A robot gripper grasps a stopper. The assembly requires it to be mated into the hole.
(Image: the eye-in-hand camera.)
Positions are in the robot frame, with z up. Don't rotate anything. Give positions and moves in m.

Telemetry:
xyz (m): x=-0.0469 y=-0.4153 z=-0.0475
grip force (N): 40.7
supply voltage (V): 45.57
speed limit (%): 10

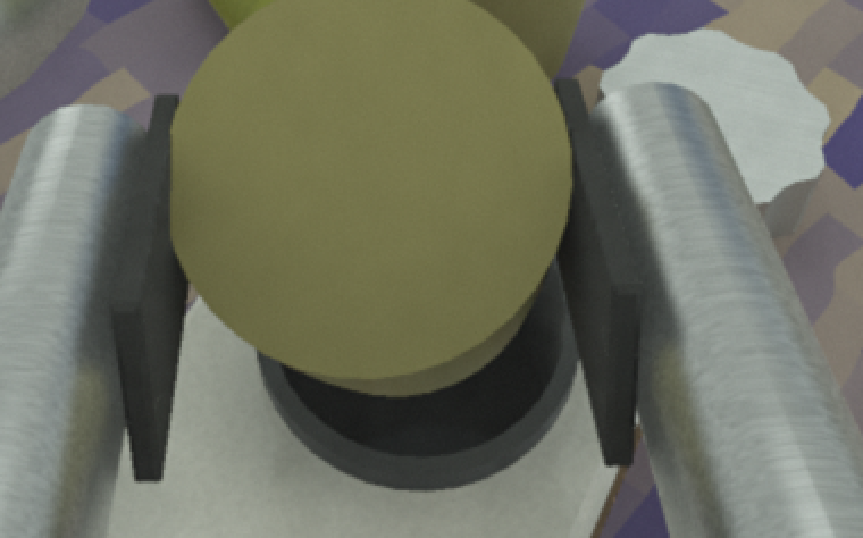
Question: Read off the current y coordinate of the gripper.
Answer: -0.4153
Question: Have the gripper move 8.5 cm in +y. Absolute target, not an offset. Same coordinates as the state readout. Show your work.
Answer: Now at x=-0.0469 y=-0.4153 z=-0.0475
Move by x=0.0000 y=0.0850 z=0.0000
x: -0.0469 + 0.0000 = -0.0469
y: -0.4153 + 0.0850 = -0.3303
z: -0.0475 + 0.0000 = -0.0475
So: x=-0.0469 y=-0.3303 z=-0.0475
